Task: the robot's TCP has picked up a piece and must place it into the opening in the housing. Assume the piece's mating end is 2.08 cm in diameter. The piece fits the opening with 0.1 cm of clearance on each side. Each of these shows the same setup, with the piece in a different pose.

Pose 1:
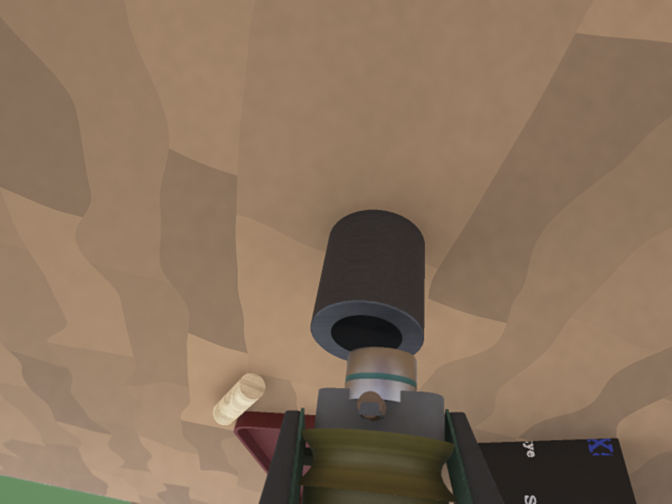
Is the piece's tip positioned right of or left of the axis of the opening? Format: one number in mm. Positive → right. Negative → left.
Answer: 5.4
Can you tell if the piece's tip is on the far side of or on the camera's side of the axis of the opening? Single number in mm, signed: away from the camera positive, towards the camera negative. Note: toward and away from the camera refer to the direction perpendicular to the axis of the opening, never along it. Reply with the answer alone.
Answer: -2.1
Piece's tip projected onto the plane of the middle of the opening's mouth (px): (383, 334)
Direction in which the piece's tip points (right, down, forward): [0.10, -0.88, 0.47]

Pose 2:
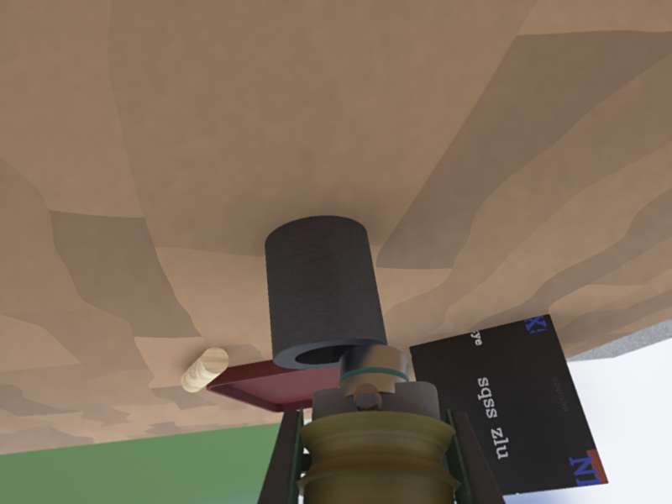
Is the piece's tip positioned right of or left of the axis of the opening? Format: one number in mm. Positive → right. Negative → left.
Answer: 12.7
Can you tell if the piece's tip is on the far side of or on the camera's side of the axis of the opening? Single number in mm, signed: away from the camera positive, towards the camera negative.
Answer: -1.0
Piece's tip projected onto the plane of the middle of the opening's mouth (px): (371, 348)
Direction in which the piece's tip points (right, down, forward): [0.02, -0.78, 0.63]

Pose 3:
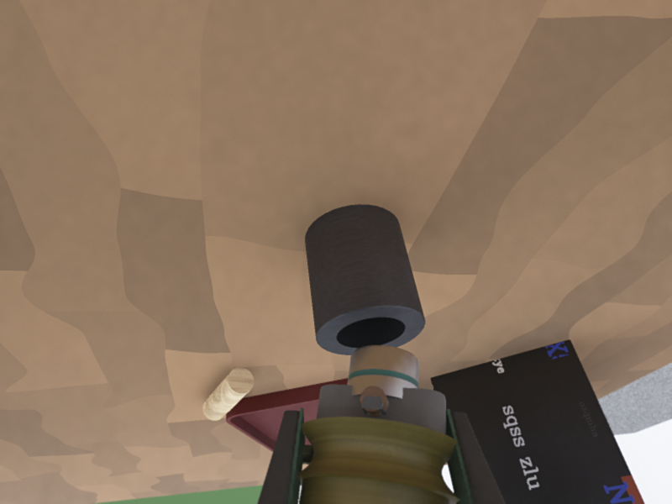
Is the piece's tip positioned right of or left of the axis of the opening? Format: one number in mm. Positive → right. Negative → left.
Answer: 2.8
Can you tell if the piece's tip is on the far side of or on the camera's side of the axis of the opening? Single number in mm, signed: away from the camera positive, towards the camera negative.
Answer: -4.7
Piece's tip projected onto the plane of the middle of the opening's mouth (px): (378, 325)
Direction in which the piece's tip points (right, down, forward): [0.13, -0.82, 0.56]

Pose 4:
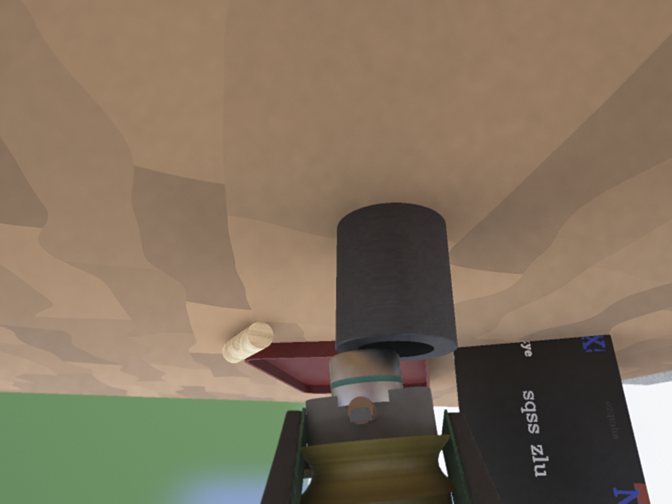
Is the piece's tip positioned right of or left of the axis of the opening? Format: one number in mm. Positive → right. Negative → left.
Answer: -9.5
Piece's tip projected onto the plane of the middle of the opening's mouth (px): (363, 349)
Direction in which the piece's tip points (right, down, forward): [-0.08, -0.91, 0.41]

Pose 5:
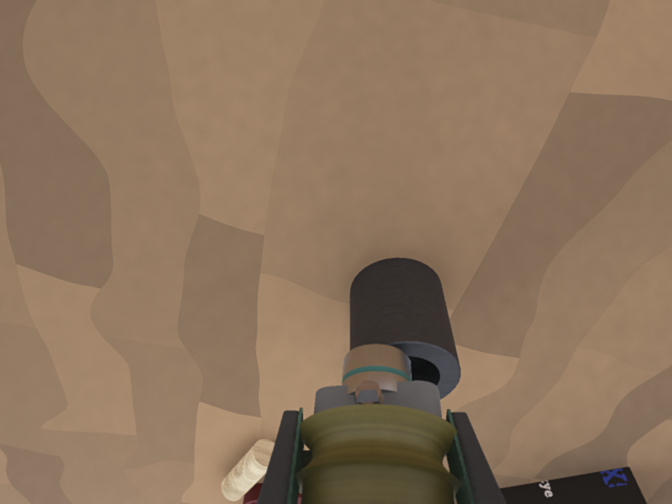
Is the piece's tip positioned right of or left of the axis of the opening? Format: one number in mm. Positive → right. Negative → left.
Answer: -8.5
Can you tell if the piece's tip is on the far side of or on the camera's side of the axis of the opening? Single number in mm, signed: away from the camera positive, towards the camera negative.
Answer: -12.1
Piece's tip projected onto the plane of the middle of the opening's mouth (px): (376, 356)
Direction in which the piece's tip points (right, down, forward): [0.06, -0.74, 0.67]

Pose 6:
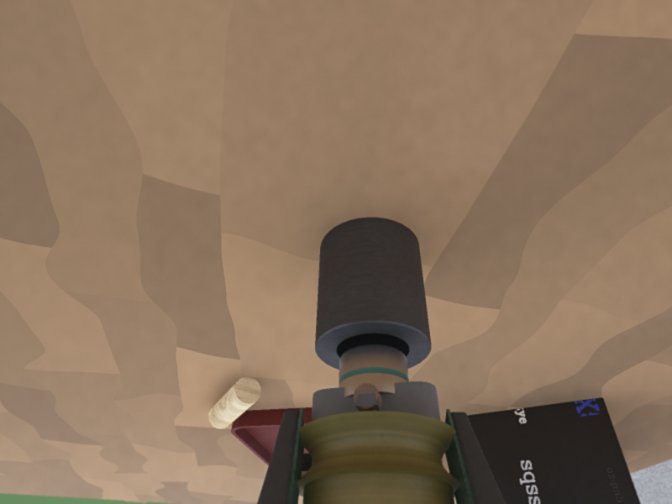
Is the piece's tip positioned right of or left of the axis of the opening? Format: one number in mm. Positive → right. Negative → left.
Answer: 0.0
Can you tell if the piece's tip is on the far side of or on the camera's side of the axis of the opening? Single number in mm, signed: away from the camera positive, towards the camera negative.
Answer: 0.0
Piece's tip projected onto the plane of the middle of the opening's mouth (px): (372, 351)
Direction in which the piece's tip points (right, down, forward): [0.02, -0.78, 0.63]

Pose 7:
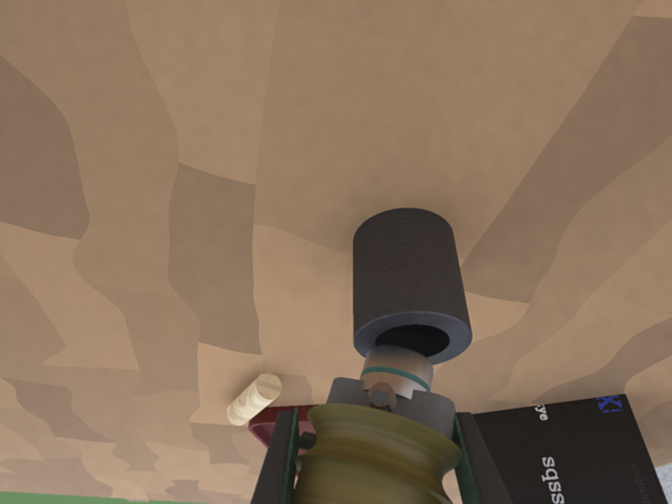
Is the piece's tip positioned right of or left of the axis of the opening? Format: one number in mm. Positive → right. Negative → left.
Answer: -4.1
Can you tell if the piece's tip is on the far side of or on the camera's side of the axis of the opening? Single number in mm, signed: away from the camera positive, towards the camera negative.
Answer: 2.6
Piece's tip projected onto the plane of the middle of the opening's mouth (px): (399, 347)
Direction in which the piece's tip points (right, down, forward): [0.28, -0.76, 0.58]

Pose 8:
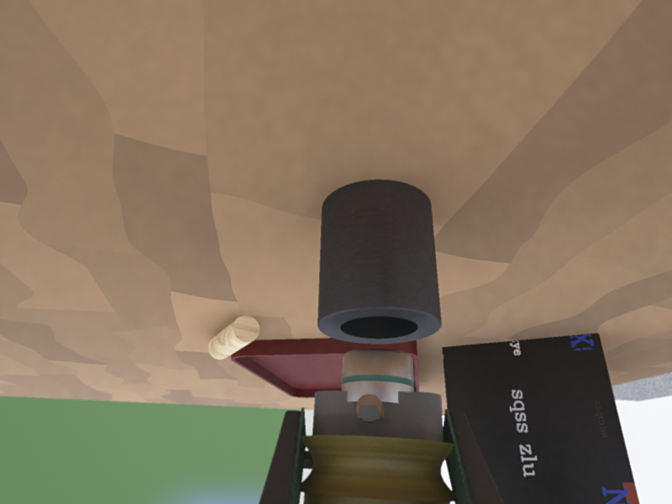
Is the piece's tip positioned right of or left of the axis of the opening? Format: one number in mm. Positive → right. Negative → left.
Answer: -0.5
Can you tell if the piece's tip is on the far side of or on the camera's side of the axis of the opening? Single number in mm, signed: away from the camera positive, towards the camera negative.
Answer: 6.0
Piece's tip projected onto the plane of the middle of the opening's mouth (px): (377, 334)
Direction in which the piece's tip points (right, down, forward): [0.05, -0.90, 0.43]
